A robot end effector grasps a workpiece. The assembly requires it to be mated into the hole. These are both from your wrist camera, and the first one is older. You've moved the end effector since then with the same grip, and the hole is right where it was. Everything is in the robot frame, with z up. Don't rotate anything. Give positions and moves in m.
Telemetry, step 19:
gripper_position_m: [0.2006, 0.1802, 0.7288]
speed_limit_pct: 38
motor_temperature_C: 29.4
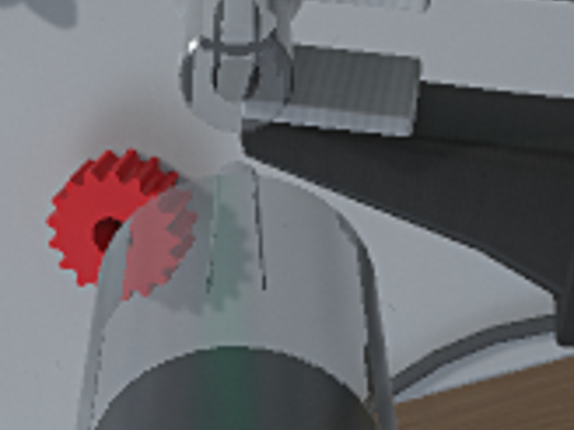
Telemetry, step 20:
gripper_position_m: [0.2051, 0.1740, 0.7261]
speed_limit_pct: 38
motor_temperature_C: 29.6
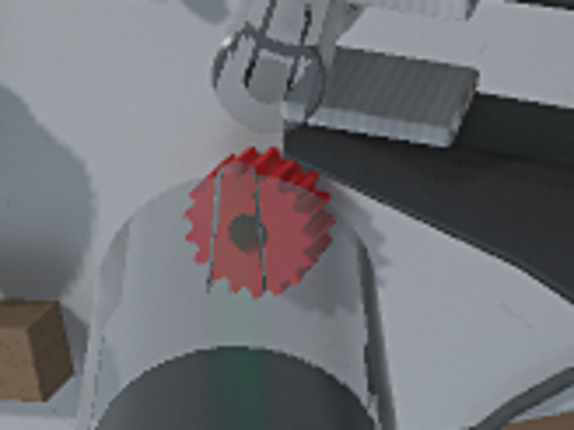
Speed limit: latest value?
38%

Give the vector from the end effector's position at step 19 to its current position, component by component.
[0.0045, -0.0062, -0.0027]

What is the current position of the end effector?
[0.2051, 0.1740, 0.7261]
